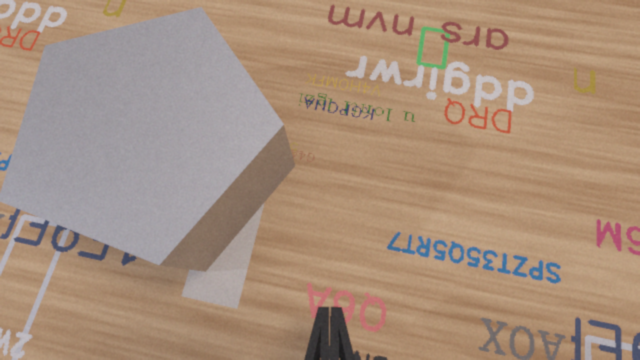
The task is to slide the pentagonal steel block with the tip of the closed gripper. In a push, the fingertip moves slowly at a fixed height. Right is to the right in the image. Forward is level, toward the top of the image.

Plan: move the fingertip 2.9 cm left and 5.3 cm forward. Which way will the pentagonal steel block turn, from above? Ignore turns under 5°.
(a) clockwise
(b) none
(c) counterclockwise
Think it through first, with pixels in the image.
The push goes from (329, 319) to (240, 147).
In the image, it goes mostly up.
The center of mass is at (165, 144).
The push's line passes right of the center of mass.
Pushing up, right of the center of mass, turns it counterclockwise.
Answer: c
